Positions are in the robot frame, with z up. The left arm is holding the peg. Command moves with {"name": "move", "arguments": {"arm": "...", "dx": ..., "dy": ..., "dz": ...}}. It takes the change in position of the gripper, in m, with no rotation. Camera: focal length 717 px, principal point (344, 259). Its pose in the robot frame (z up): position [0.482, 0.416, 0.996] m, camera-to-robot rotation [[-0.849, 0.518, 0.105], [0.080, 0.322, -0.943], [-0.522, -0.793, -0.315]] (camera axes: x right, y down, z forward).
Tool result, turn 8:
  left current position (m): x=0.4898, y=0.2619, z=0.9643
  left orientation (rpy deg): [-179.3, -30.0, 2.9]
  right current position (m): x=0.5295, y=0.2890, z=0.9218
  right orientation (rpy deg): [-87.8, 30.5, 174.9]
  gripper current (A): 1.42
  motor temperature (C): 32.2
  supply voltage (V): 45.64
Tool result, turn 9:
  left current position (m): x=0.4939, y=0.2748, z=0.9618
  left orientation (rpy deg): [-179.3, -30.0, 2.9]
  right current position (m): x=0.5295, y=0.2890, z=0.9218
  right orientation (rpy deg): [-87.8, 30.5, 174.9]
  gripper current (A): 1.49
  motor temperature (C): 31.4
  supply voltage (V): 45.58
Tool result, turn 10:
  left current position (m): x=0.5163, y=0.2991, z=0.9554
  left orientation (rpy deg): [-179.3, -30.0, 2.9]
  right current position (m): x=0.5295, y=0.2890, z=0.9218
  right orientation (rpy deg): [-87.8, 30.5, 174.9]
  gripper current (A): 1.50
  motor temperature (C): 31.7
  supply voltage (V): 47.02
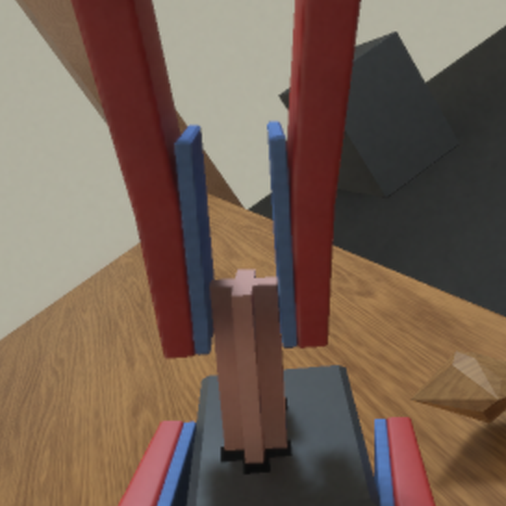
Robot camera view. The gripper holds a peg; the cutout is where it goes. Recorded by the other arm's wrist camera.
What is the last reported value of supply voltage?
47.02 V
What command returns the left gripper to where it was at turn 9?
{"name": "move", "arguments": {"arm": "left", "dx": -0.0224, "dy": -0.0243, "dz": 0.0064}}
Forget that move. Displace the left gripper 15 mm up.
{"name": "move", "arguments": {"arm": "left", "dx": 0.0000, "dy": 0.0000, "dz": 0.0150}}
